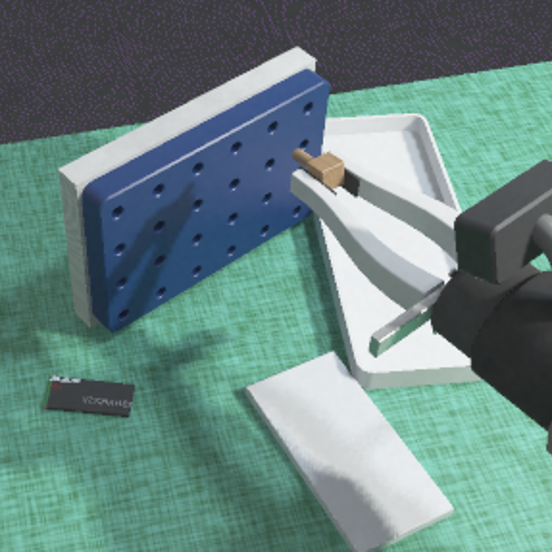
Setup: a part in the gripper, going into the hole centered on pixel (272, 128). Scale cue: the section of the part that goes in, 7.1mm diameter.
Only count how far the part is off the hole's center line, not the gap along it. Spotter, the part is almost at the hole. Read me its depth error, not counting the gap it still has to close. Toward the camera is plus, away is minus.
+42 mm
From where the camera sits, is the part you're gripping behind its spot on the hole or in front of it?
In front
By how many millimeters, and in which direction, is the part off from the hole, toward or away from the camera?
42 mm toward the camera
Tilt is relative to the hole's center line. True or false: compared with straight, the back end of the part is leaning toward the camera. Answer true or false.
true
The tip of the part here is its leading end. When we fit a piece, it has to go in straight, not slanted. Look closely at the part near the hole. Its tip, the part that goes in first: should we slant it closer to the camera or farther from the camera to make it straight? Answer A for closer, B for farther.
A
